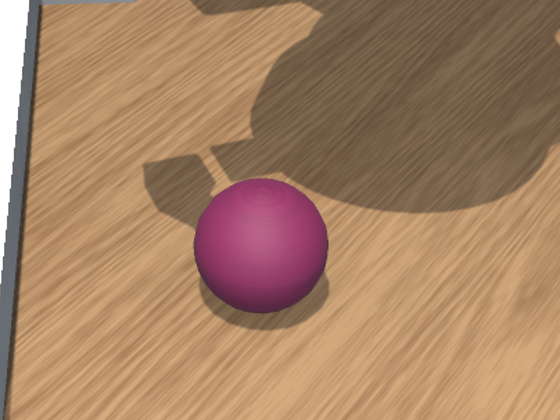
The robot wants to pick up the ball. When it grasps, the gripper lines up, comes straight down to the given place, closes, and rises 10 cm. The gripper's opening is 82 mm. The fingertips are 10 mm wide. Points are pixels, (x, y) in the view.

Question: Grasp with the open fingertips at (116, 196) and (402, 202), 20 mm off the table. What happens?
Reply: A finger catches its edge, and pushes it aside.
